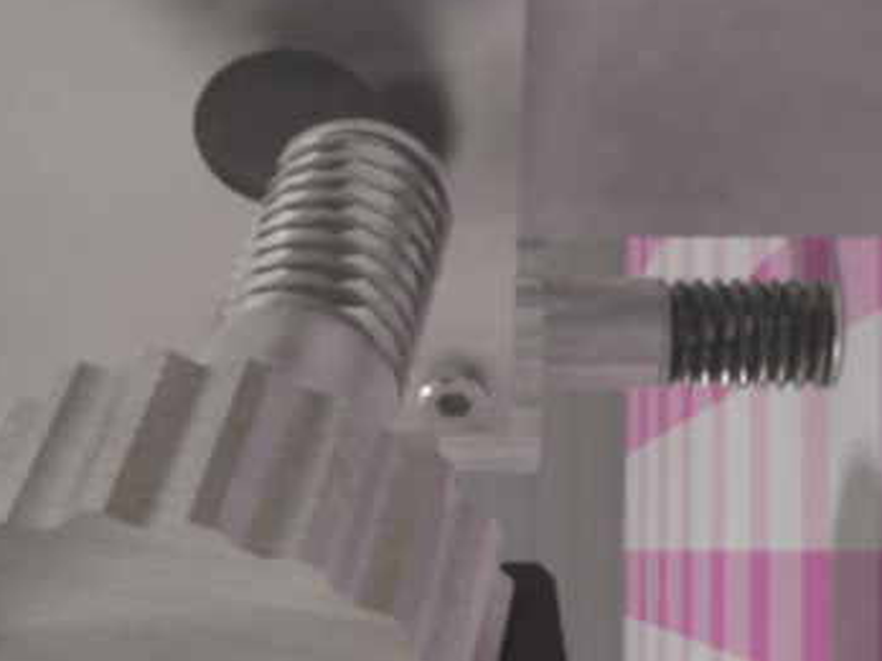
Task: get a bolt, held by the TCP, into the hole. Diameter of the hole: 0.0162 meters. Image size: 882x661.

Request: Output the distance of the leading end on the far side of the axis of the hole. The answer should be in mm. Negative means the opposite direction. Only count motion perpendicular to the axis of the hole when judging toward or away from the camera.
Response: 2.9

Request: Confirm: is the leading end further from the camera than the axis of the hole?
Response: yes

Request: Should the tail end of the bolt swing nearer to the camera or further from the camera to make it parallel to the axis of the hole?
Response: nearer

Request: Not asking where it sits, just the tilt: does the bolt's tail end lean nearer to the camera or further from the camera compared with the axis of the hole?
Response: further

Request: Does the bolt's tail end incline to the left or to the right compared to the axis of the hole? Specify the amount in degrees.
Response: 10 deg left

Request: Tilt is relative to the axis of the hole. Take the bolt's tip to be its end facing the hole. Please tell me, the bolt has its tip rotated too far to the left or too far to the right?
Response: Too far to the right.

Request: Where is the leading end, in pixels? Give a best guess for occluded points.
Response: [367, 191]

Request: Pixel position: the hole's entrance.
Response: [288, 131]

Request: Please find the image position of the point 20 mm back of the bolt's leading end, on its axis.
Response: [311, 352]

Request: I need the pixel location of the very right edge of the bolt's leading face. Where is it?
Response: [450, 209]

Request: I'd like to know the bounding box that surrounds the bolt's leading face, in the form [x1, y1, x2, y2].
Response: [284, 120, 450, 258]

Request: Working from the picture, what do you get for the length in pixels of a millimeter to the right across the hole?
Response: 11.9

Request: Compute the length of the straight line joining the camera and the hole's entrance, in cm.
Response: 15.6 cm

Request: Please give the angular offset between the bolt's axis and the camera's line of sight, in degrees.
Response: 40

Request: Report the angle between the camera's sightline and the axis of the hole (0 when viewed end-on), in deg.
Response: 36

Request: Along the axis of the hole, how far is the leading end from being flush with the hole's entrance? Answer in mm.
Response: 3.3 mm

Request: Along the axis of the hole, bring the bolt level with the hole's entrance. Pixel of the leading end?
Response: [368, 167]

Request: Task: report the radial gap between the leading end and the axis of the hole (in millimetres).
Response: 7.6
